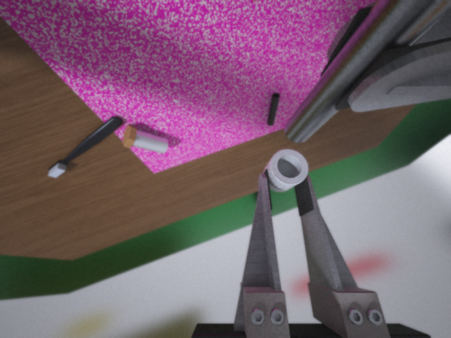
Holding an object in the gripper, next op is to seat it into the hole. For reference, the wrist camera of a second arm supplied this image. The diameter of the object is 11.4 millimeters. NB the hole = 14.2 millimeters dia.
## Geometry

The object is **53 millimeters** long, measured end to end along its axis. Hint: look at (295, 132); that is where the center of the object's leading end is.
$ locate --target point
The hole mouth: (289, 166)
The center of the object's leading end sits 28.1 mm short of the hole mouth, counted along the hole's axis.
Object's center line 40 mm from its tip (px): (374, 45)
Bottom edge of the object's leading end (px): (296, 141)
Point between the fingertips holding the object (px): (345, 67)
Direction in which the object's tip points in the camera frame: [-0.10, 0.32, 0.94]
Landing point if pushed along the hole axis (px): (278, 155)
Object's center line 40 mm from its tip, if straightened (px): (359, 48)
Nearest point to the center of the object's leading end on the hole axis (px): (311, 146)
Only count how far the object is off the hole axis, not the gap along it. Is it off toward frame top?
Yes
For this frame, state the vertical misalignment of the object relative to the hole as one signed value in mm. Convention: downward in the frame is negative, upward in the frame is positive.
+7 mm
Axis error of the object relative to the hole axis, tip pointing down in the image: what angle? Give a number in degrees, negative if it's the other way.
2
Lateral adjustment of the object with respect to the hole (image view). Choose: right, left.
Right
